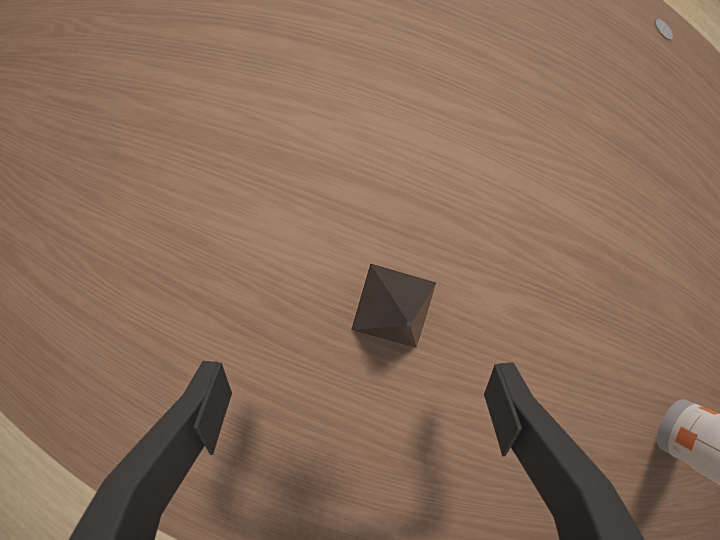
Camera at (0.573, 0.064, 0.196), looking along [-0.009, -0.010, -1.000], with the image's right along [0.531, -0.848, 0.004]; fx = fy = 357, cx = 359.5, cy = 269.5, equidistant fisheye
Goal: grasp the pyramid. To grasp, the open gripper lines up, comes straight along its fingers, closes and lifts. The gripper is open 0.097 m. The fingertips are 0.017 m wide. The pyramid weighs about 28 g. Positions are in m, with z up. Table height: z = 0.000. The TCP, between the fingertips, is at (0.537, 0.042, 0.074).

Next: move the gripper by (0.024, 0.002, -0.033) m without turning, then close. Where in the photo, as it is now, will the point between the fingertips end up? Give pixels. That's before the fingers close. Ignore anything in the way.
(383, 311)

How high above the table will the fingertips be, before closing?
0.041 m

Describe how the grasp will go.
It's held firmly, and lifts cleanly.
